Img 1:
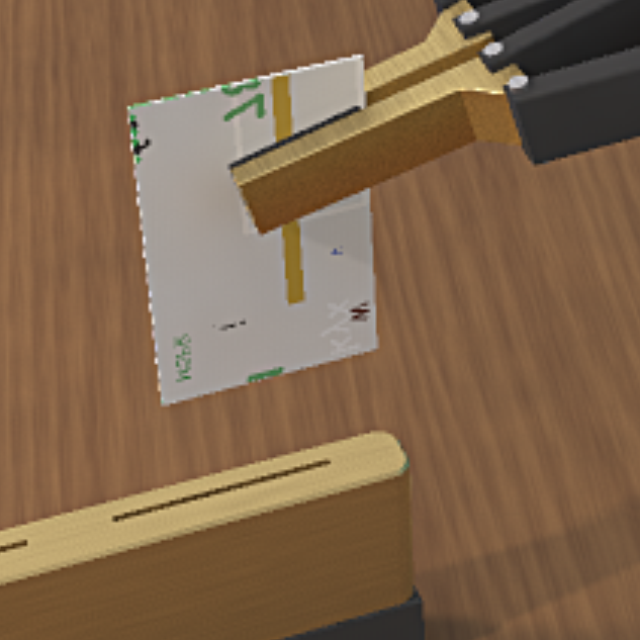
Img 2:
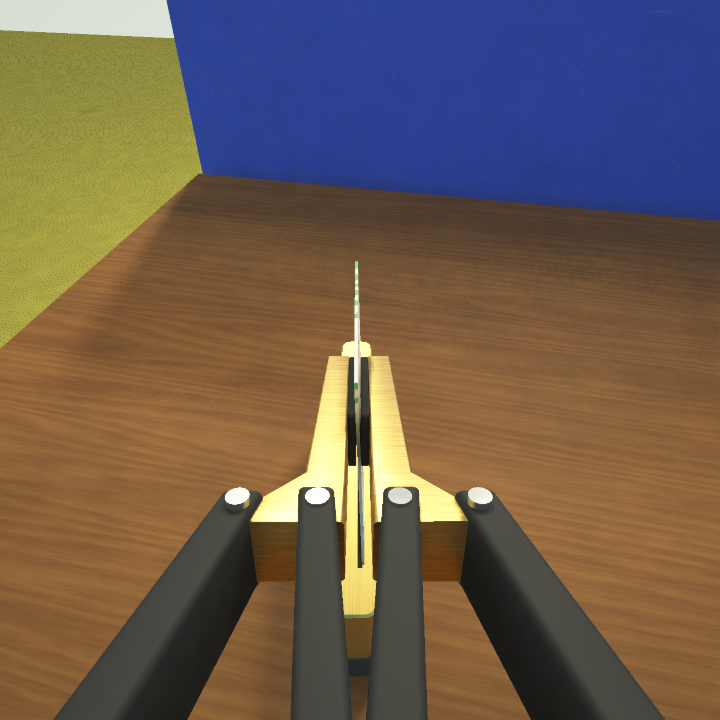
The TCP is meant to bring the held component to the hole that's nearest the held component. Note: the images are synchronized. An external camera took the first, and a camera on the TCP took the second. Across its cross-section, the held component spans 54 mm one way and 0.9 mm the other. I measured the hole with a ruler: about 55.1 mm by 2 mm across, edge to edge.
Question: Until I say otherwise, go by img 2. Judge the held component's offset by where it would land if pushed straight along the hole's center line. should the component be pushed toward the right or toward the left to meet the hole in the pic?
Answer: toward the left
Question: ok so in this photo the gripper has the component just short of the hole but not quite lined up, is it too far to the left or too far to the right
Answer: too far to the right
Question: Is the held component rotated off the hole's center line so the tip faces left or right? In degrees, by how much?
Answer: right, 1°
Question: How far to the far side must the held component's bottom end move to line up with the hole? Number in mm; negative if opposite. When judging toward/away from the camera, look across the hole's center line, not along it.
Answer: 14.4
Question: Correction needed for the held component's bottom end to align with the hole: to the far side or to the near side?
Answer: far side
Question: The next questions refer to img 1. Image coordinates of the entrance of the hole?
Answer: (222,489)
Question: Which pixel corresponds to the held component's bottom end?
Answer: (271,376)
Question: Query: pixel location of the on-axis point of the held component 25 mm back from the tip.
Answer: (264,295)
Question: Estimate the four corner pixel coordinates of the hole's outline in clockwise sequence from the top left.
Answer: (112,516), (327,459), (329,464), (115,521)
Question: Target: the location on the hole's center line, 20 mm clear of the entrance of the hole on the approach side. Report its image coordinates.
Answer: (217,427)
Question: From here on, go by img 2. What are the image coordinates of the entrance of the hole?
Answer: (359,506)
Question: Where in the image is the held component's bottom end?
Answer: (362,496)
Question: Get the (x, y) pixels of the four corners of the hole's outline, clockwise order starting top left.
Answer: (357,456), (361,456), (362,567), (357,567)
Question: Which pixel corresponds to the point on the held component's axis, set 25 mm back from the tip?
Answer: (361,455)
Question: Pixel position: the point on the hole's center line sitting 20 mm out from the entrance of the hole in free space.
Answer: (359,480)
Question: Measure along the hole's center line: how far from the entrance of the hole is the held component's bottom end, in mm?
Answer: 30.3 mm
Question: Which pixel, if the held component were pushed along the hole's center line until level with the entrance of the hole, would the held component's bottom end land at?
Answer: (362,537)
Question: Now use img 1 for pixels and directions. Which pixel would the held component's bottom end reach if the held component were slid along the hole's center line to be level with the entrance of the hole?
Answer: (277,472)
